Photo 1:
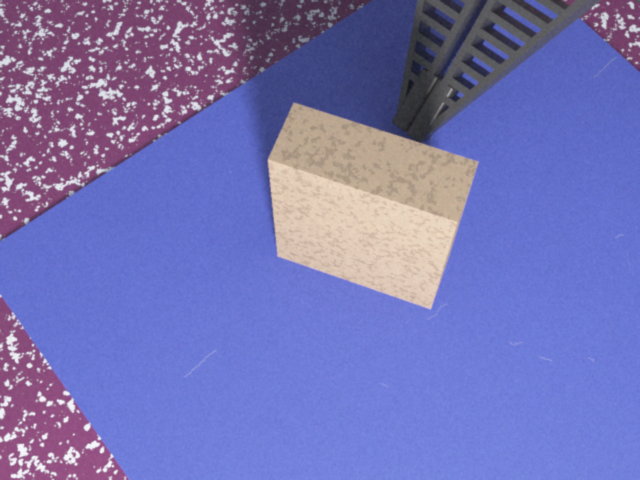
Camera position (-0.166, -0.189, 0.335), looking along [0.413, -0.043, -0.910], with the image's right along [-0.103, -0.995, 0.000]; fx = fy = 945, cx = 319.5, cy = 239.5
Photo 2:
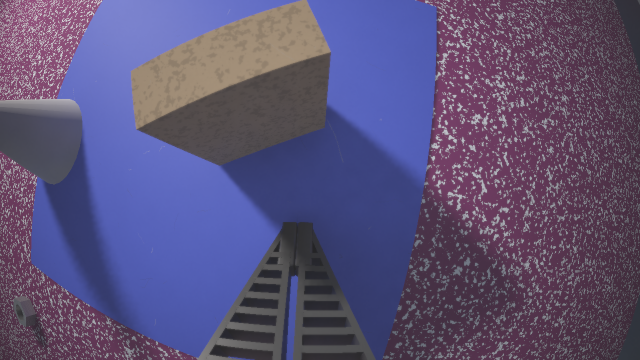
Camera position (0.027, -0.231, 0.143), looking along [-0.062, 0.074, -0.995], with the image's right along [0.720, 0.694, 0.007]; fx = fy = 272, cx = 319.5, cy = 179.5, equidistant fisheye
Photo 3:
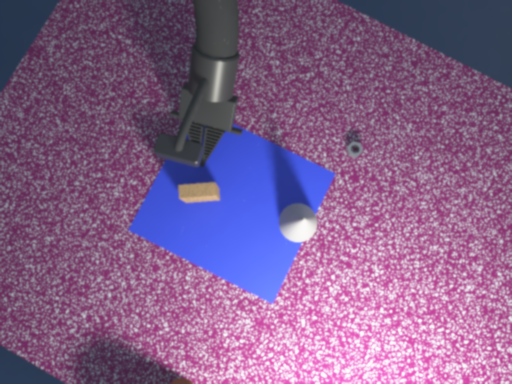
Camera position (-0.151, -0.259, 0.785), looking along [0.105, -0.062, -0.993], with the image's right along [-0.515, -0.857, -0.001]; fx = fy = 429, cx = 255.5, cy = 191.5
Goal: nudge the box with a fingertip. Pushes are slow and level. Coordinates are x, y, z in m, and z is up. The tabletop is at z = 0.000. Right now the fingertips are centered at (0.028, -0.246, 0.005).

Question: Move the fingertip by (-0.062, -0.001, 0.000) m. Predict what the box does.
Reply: It slides, and turns clockwise by about 20° (seen from above).
